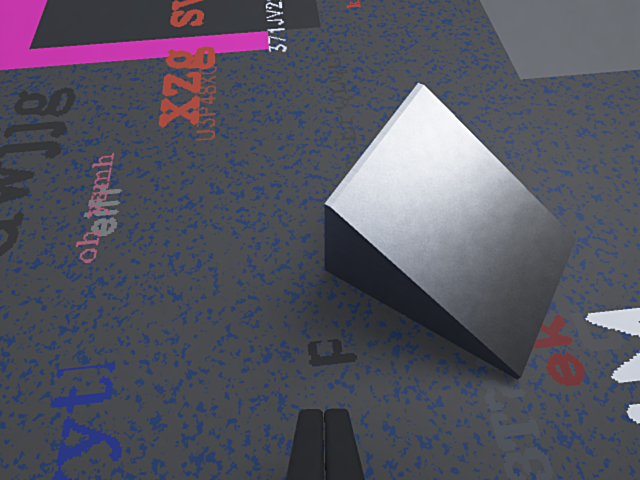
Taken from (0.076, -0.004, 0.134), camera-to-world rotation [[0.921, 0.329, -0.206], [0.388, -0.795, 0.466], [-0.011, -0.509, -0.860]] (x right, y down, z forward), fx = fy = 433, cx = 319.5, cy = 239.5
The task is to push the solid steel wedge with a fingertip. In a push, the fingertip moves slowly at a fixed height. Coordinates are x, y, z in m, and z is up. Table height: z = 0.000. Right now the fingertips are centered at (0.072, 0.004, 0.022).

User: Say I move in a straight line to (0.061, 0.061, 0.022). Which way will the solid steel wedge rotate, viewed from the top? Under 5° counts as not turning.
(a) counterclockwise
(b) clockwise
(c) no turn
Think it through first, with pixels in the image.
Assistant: The push goes from (324, 447) to (363, 240).
In the image, it goes mostly up.
The center of mass is at (432, 222). Projected to the push's height, it's at (438, 208).
The push's line passes left of the center of mass.
Pushing up, left of the center of mass, turns it clockwise.
Answer: b

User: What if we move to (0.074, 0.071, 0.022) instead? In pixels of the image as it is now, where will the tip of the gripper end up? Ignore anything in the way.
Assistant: (413, 227)

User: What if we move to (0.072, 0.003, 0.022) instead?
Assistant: (322, 453)
